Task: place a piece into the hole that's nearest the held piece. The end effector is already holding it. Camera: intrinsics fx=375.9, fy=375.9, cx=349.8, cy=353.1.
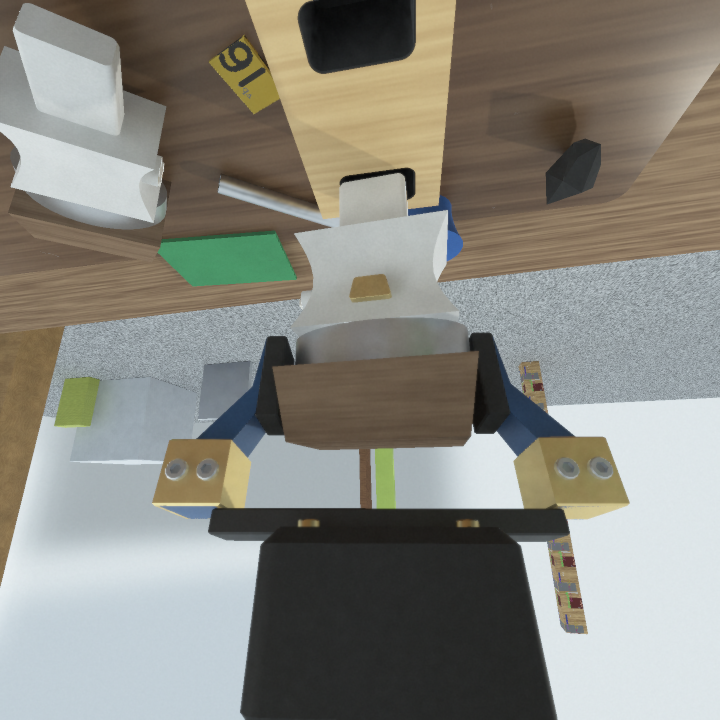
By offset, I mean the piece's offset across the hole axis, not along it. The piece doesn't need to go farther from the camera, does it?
Yes, it does.
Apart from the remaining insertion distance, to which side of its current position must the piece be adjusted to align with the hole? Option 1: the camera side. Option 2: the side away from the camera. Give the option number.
2
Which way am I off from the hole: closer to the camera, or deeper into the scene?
Closer to the camera.
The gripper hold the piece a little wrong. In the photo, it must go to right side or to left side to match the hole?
Right side
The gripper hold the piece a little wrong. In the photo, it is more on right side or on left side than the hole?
Left side
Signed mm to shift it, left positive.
-2 mm
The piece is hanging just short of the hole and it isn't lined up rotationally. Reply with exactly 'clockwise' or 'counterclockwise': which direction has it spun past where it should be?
counterclockwise
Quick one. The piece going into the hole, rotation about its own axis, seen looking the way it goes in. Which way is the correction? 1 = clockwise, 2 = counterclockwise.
1
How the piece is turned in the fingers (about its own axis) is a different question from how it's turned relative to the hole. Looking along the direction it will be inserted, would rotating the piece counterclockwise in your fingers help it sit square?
No
